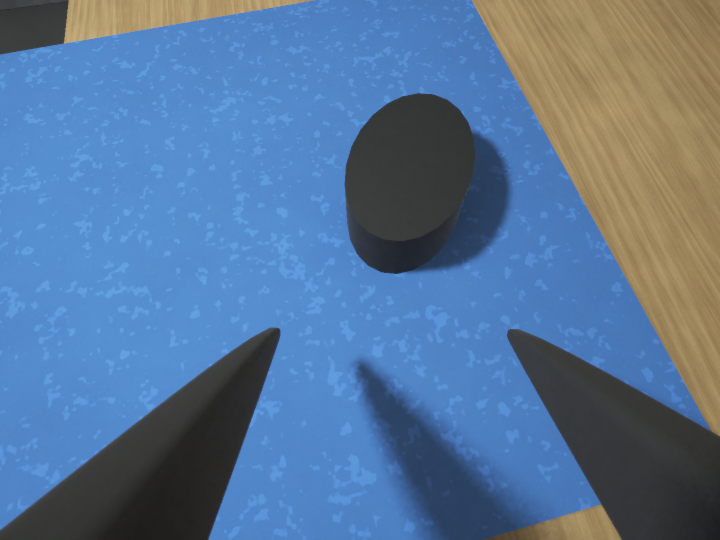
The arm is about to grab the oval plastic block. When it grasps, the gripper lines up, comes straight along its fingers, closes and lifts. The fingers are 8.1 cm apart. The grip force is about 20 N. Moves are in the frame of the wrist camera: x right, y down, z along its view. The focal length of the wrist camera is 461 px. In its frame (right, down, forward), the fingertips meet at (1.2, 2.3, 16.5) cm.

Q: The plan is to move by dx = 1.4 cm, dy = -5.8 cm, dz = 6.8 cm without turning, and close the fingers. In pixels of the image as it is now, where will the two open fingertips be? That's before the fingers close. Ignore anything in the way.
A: (331, 199) and (492, 200)

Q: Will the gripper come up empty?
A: No.

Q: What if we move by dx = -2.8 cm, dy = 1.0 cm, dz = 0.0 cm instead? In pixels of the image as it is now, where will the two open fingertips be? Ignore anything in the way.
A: (201, 358) and (427, 360)

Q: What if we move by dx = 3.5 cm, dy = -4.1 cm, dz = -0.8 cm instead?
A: (378, 215) and (617, 215)

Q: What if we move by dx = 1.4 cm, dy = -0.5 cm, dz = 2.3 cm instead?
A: (323, 313) and (522, 314)

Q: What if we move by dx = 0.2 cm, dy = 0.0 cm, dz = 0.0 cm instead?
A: (284, 332) and (511, 333)
